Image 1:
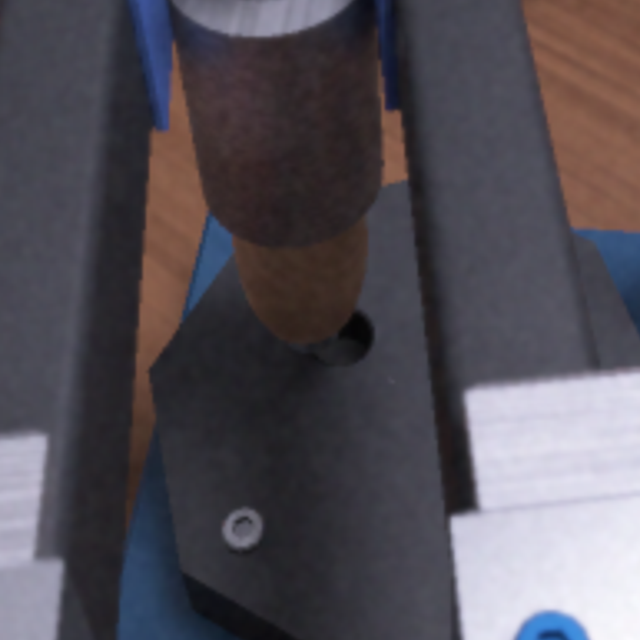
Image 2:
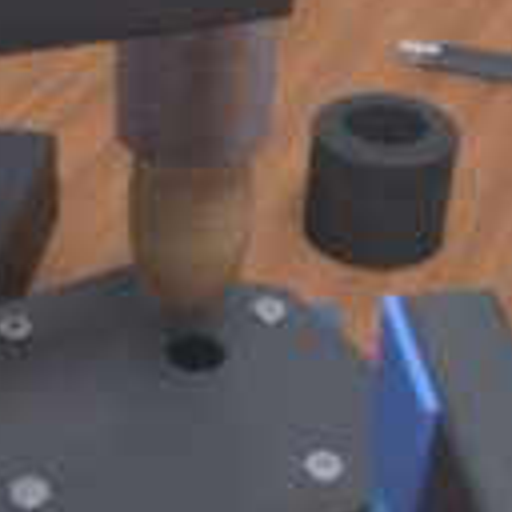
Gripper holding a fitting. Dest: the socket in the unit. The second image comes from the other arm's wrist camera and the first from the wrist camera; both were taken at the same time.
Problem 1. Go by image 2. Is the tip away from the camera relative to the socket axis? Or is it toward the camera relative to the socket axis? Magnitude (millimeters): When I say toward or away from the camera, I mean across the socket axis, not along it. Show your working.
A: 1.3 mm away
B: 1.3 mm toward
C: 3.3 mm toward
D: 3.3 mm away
Image 2: tip at (187, 323), socket at (196, 353)
Image 1: tip at (311, 328), socket at (341, 335)
Let g be the gap along the axis, d the offset away from image 2's camera, and s the offset to the right in image 2
s ≈ -1.6 mm
In image 2 it looks 4.3 mm out along the axis: 0.78 g + 0.62 d = 4.3
In image 1 it looks -3.7 mm across the axis (right is positive): -0.92 d + 0.39 s = -3.7
Solving: g = 2.9 mm, d = 3.3 mm
So: D
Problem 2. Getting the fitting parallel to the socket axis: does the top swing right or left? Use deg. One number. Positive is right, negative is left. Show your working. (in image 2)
Tip at (187, 323)
30 mm back along its center line: (192, 142)
If it were straight, that would be at (192, 142)
The difference has a component of 0.0 px right
At about 7.55 px/mm, that's 0.0 / 7.55 = 0.0 mm
Its top leans asin(0.0 / 30) = 0° that way
So: 0
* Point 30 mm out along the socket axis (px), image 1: (327, 192)
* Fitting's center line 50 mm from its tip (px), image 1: (280, 64)
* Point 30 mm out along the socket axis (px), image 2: (203, 174)
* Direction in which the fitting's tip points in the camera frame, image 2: [-0.01, 0.81, 0.59]
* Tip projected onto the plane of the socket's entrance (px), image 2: (186, 338)
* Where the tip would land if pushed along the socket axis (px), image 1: (312, 340)
